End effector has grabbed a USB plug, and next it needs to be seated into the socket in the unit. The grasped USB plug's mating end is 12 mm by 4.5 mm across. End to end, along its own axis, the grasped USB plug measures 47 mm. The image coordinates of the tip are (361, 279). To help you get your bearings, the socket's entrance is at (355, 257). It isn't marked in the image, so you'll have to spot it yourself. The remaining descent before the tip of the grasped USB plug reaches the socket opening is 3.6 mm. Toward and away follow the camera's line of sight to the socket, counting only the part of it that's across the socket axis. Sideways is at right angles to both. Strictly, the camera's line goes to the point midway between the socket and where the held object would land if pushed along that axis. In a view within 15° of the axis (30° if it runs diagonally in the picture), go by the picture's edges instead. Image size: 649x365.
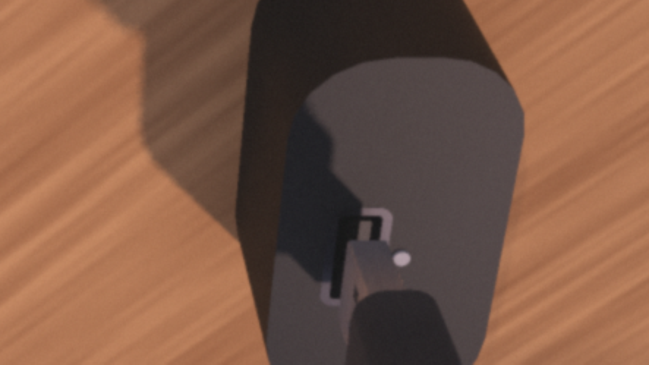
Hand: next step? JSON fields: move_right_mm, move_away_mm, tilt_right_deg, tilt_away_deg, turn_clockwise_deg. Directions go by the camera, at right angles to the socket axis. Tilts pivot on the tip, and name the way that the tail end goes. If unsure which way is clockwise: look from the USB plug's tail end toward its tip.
{"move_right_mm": 0.2, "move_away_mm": -0.1, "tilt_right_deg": -1, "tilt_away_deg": 0, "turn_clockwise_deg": 0}

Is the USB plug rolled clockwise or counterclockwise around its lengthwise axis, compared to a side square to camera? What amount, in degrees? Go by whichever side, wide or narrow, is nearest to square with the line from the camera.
Clockwise, 21 degrees
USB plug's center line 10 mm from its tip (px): (382, 339)
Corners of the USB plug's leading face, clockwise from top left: (347, 239), (386, 238), (374, 317), (337, 318)
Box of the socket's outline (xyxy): [328, 215, 383, 298]
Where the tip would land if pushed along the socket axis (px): (354, 258)
